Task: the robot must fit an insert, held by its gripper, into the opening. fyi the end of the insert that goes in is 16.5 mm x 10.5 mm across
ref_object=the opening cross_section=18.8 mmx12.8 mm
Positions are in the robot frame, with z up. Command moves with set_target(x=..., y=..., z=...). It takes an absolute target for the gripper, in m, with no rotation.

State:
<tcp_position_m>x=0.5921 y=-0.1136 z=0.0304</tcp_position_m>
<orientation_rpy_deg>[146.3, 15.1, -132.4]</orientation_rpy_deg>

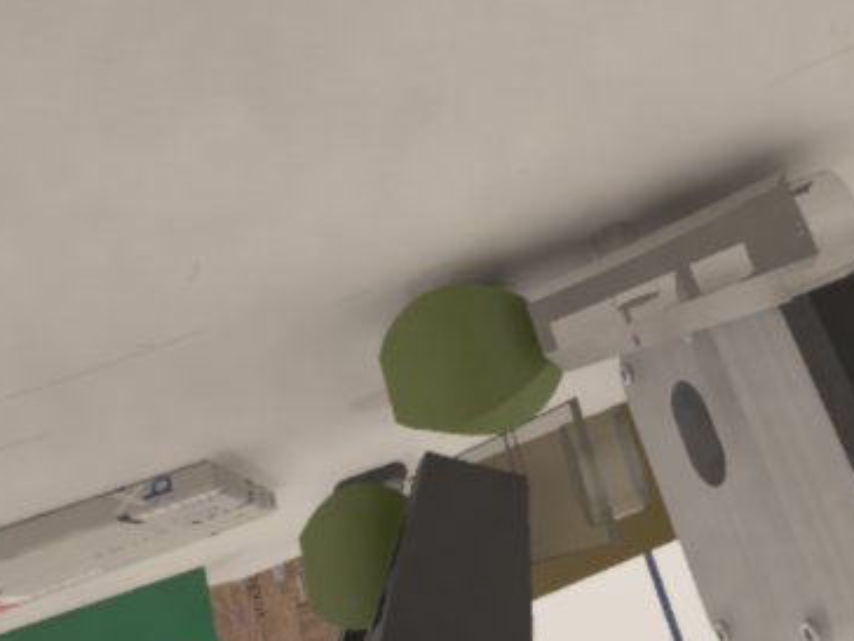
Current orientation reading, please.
[146.3, 15.1, -132.4]
